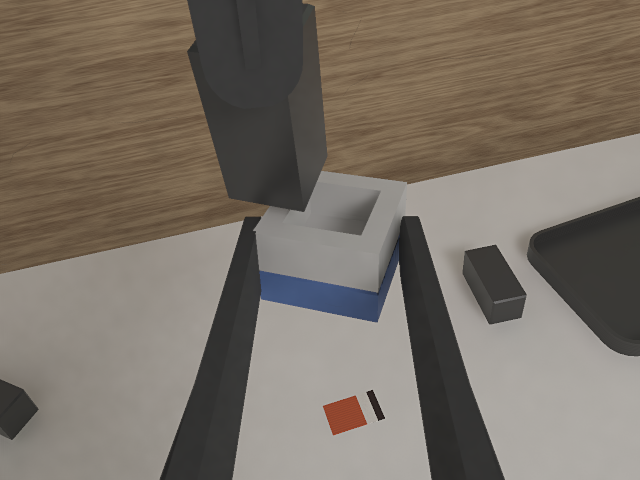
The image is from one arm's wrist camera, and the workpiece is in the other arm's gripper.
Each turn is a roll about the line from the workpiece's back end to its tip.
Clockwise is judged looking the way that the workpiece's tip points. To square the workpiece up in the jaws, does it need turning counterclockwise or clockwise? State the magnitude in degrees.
Counterclockwise, 25.5°
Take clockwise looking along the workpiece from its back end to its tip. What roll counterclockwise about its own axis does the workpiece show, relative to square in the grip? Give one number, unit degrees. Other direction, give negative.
-25.5
